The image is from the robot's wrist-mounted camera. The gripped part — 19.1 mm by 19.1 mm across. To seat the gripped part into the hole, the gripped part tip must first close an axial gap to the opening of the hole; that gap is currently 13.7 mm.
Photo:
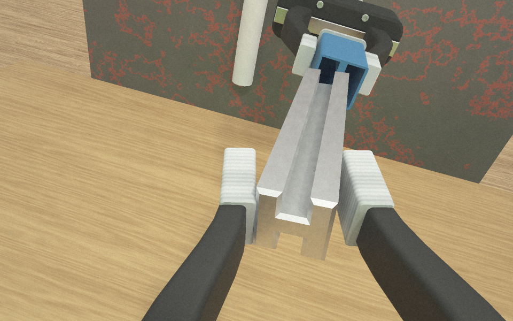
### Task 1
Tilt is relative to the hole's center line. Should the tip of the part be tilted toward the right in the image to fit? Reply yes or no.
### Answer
no
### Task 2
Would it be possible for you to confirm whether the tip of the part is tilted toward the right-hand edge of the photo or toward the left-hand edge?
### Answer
It is tilted toward the right-hand edge.
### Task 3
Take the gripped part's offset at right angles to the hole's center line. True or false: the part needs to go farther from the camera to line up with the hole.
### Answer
True
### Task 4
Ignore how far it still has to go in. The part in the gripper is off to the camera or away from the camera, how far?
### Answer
To the camera, 2.5 mm.
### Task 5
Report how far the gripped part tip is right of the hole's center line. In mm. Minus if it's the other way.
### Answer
-5.2
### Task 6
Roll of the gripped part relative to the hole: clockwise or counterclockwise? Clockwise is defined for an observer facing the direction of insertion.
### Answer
Counterclockwise
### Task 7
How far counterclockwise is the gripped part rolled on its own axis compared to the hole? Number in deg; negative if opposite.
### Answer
+11.1
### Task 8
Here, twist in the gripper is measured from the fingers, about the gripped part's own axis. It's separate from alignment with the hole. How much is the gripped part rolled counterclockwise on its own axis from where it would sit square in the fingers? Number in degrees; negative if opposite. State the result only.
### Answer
-1.2
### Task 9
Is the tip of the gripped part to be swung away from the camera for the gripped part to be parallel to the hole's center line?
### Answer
No
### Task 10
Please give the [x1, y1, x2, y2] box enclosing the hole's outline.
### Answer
[308, 57, 365, 106]
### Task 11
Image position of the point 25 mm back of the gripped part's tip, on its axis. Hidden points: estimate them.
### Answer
(319, 110)
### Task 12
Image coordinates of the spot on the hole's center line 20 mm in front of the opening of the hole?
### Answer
(335, 100)
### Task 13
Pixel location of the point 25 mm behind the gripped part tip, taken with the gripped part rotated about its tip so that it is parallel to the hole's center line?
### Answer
(323, 113)
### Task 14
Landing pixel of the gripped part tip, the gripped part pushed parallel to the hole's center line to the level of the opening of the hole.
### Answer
(325, 78)
